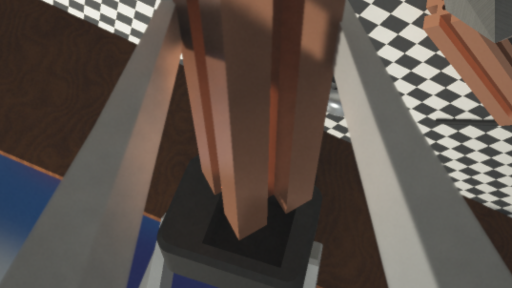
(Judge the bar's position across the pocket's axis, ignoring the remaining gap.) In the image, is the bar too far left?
No
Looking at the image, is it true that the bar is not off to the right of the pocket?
No
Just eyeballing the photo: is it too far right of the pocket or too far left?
It's too far right.
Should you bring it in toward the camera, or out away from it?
In toward the camera
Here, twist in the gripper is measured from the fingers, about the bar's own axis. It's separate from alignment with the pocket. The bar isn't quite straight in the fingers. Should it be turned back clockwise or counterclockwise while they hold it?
It should be turned back clockwise, 29 degrees.
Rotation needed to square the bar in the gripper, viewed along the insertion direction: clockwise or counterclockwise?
Clockwise
